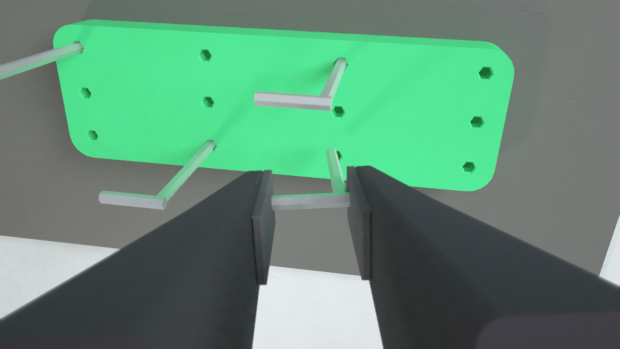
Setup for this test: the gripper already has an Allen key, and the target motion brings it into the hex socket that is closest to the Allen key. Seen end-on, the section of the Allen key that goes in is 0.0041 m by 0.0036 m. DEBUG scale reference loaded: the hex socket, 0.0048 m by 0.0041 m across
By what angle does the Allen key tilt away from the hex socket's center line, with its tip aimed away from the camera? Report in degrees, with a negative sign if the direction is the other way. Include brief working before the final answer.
Tip at [330, 151]
50 mm back along its center line: [340, 193]
If it were straight, that would be at [311, 215]
The difference has a component of 26.8 px towards the camera
At about 3.04 px/mm, that's 26.8 / 3.04 = 8.8 mm
Its back end leans asin(8.8 / 50) = 10° that way, so its tip points away from the camera
So: 10
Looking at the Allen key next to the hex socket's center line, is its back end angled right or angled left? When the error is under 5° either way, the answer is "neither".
Right
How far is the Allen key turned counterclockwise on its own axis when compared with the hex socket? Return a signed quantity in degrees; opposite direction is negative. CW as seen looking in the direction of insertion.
5
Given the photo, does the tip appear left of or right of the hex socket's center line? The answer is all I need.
Left
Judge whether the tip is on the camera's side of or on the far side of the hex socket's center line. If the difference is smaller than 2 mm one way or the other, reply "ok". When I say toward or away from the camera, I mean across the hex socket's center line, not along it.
Camera's side
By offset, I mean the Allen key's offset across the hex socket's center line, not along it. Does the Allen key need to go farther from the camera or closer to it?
Farther from the camera, by 4.3 mm.
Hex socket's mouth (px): [335, 156]
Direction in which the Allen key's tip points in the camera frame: [-0.02, -0.28, 0.96]
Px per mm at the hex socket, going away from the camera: 2.3
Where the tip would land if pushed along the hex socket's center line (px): [332, 145]
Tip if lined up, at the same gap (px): [333, 163]
